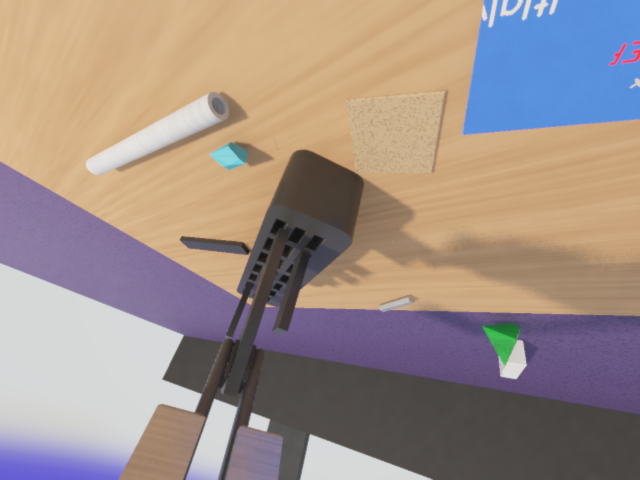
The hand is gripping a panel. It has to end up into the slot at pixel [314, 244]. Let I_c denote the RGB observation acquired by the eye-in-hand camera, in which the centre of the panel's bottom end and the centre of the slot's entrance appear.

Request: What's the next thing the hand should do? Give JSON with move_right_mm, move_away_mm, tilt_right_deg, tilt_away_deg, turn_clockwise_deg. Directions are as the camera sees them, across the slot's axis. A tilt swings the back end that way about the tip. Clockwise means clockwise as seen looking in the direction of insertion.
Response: {"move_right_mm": 18.2, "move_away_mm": 0.6, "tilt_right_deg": -2, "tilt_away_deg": 0, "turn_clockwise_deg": 0}

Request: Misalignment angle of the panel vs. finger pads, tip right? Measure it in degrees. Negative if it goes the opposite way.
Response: -2
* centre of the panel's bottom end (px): [281, 236]
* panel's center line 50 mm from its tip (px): [249, 330]
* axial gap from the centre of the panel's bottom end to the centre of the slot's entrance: 2.2 mm
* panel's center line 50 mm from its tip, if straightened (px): [245, 329]
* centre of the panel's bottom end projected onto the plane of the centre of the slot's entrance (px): [282, 232]
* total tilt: 2°
